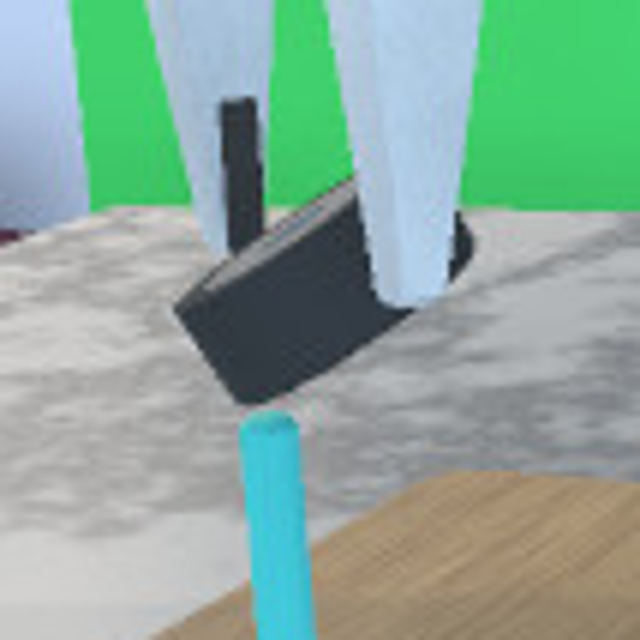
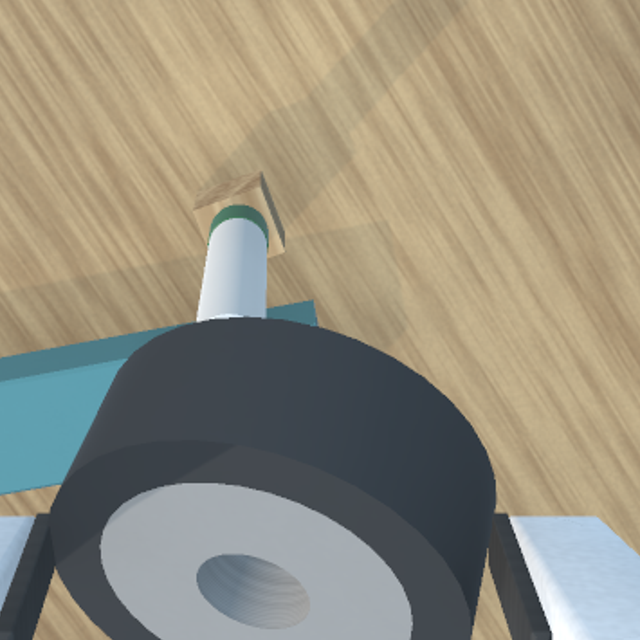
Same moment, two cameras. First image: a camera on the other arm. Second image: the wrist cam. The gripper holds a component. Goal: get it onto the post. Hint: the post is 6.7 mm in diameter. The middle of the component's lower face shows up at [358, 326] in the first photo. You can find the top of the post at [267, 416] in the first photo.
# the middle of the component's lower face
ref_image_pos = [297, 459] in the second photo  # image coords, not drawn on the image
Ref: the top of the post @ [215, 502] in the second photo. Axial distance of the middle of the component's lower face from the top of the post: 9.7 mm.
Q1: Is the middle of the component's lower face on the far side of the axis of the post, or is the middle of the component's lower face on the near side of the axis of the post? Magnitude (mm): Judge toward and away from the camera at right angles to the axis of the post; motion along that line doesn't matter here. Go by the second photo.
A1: Near side, 9 mm
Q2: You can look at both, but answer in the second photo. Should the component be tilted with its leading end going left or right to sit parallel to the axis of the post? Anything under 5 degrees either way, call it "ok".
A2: Left
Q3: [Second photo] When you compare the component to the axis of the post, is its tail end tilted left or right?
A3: Left
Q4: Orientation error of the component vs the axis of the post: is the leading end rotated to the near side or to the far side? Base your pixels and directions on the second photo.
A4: Near side
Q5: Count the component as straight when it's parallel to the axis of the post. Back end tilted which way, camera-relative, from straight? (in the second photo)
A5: Away from the camera.
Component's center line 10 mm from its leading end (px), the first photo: [308, 249]
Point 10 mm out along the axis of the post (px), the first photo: [260, 327]
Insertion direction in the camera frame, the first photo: [0.08, 0.95, 0.31]
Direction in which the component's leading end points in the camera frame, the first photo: [0.55, 0.81, 0.21]
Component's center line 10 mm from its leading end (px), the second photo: [263, 560]
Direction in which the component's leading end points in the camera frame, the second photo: [0.27, -0.61, 0.74]
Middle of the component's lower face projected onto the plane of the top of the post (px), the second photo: [295, 410]
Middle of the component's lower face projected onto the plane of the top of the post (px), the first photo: [365, 413]
